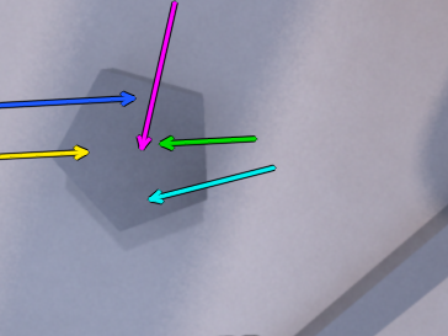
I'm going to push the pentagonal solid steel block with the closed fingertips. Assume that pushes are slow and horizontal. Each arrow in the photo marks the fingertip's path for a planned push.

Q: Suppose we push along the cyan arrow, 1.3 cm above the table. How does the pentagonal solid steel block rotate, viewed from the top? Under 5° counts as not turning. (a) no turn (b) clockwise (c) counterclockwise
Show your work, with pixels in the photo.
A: The push goes from [273, 167] to [150, 199].
In the photo, it goes mostly left.
The center of mass is at [140, 148].
The push's line passes below the center of mass.
Pushing left, below the center of mass, turns it clockwise.
Answer: b
